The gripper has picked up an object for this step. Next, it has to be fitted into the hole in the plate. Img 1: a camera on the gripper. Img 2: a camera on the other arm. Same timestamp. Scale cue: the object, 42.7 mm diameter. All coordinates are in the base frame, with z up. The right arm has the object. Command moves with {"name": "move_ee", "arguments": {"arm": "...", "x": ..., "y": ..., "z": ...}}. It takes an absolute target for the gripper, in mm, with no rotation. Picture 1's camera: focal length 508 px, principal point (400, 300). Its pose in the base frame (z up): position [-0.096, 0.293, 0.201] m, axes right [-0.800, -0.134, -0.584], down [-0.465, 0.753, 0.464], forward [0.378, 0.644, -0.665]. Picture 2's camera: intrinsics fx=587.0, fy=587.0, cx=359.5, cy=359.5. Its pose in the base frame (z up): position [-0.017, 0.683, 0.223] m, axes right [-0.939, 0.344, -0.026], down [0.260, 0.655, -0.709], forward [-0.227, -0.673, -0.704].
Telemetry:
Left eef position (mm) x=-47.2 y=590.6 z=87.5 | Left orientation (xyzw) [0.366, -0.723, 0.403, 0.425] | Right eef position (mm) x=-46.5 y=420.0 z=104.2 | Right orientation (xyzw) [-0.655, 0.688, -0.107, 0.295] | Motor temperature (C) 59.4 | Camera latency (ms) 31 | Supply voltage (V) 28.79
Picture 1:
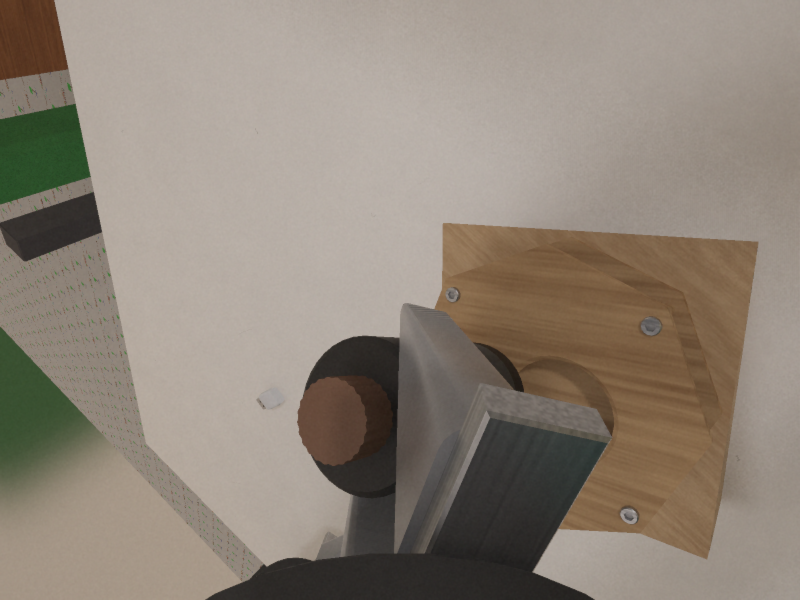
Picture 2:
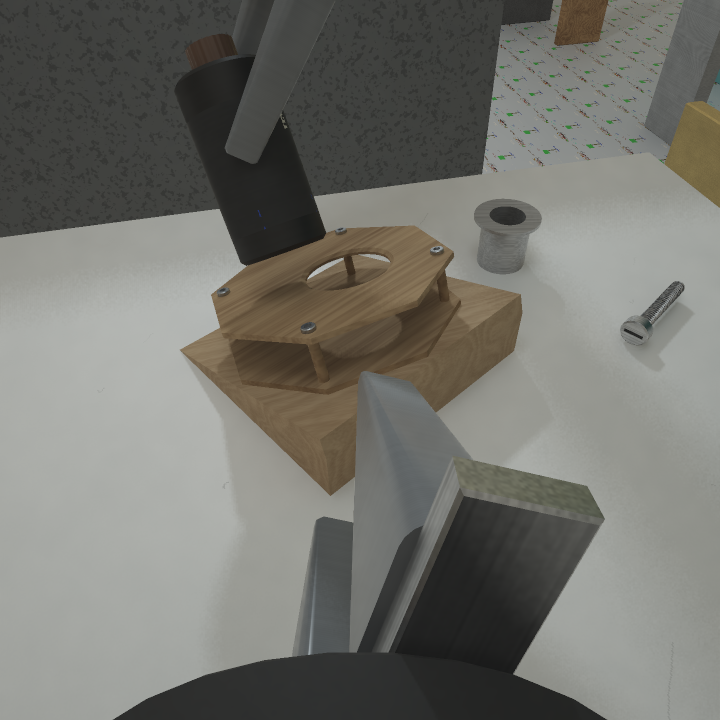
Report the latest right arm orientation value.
[-0.655, 0.688, -0.107, 0.295]
